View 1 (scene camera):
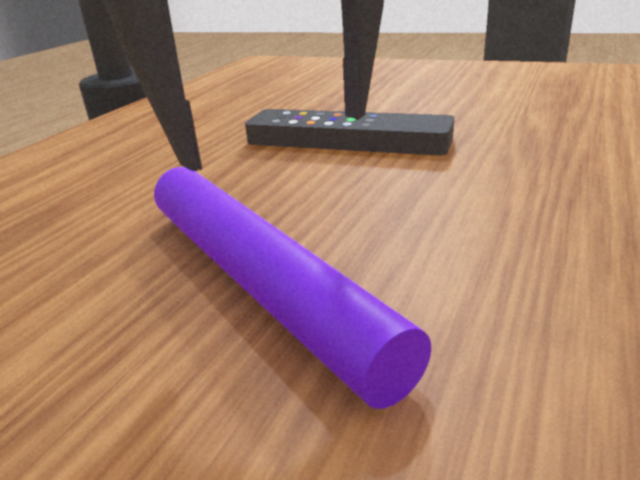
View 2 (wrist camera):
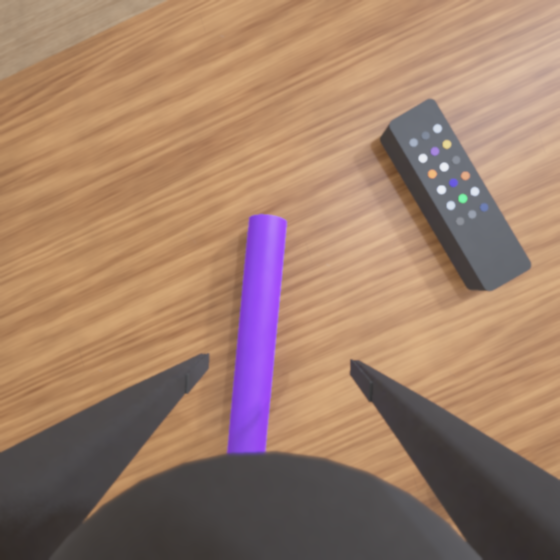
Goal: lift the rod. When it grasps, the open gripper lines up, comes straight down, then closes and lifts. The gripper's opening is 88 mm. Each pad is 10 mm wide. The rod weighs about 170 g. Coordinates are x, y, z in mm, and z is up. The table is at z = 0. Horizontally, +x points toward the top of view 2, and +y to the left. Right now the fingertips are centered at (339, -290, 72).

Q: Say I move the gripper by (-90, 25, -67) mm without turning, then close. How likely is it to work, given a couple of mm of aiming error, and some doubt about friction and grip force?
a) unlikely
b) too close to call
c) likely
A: c

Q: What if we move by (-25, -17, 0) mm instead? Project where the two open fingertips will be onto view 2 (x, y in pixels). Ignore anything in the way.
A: (236, 400) and (377, 407)

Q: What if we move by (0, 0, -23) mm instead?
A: (220, 348) and (339, 354)
